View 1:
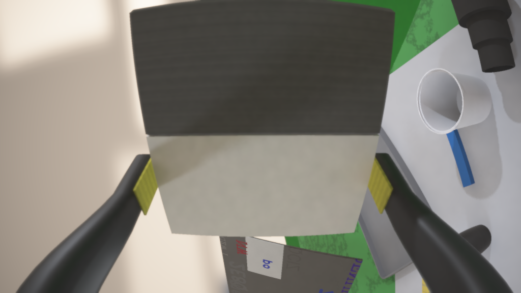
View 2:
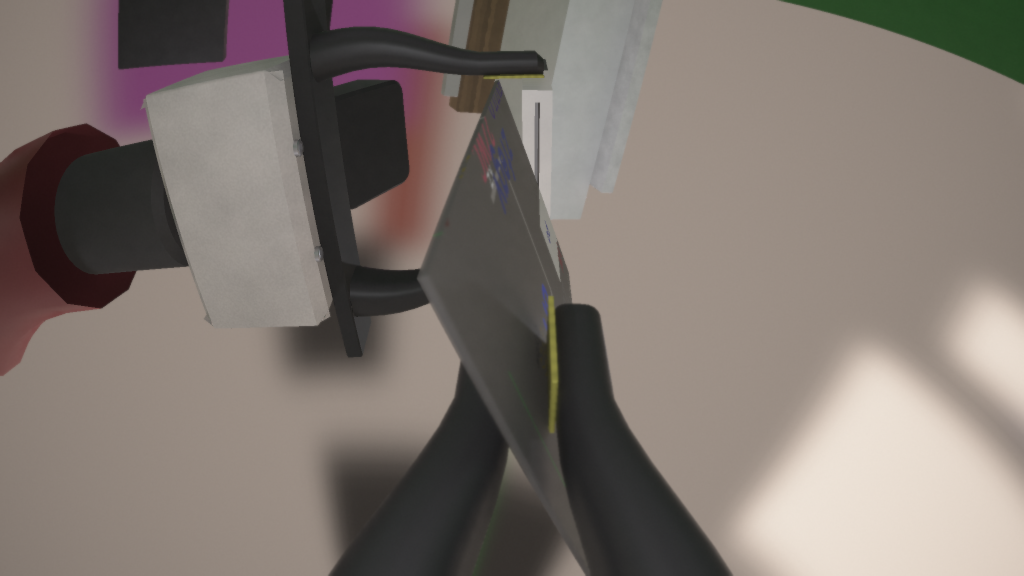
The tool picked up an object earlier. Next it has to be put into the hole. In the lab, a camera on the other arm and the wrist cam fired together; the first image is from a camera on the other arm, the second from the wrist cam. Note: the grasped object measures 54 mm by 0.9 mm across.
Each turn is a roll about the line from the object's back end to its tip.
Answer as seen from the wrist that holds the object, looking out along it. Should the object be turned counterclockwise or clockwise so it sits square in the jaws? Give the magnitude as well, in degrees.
19° clockwise

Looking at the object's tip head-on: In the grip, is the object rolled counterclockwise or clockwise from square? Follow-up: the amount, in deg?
19° clockwise
